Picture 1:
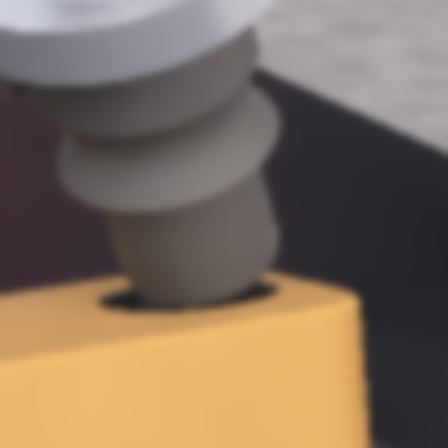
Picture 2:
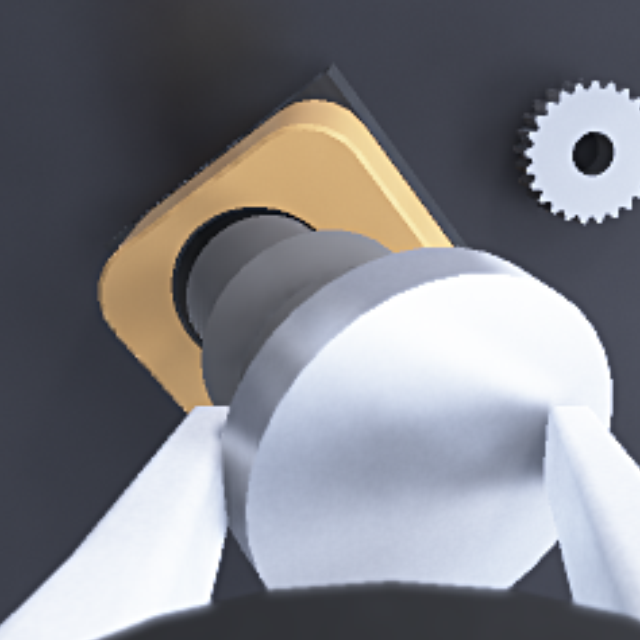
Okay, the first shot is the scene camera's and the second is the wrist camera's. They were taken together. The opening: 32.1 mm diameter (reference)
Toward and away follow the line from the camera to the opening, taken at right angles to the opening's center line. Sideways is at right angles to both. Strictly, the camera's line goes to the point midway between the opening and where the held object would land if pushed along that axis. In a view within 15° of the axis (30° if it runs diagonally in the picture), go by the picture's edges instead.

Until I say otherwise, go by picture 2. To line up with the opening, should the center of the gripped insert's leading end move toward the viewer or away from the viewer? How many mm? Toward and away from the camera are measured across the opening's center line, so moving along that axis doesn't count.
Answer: Away, 3.4 mm
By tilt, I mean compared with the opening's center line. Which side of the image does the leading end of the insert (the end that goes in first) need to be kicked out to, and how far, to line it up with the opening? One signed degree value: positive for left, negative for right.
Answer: -28°
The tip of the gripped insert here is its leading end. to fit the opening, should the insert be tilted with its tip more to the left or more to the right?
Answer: right
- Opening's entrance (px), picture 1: (188, 295)
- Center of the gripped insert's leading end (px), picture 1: (203, 259)
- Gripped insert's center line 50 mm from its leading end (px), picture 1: (134, 29)
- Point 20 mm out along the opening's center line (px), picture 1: (178, 186)
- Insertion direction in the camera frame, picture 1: [0.05, 0.97, 0.25]
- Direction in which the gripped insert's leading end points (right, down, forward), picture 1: [0.13, 0.73, 0.67]
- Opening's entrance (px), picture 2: (259, 292)
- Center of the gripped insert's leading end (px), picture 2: (258, 286)
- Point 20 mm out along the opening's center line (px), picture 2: (246, 328)
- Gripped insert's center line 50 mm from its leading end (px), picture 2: (380, 407)
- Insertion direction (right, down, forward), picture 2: [0.00, -0.42, 0.91]
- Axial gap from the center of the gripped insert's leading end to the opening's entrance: 6.7 mm
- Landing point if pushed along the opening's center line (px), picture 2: (262, 275)
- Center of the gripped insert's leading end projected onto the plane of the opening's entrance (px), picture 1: (206, 295)
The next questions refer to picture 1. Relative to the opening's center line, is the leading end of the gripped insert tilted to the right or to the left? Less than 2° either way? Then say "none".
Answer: Right
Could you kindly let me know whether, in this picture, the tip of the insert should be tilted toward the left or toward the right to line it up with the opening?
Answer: The tip should be tilted toward the left.
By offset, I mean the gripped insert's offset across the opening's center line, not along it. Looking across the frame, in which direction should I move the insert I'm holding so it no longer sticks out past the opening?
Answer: To the left.
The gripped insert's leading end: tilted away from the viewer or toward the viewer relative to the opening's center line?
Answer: Away
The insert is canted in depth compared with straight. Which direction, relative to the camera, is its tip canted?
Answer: Away from the camera
